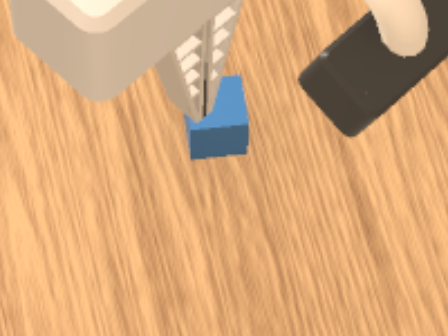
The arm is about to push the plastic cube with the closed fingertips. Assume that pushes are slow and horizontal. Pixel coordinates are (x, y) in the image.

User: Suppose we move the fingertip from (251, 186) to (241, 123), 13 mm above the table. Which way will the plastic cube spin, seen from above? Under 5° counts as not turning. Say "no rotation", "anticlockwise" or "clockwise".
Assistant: anticlockwise
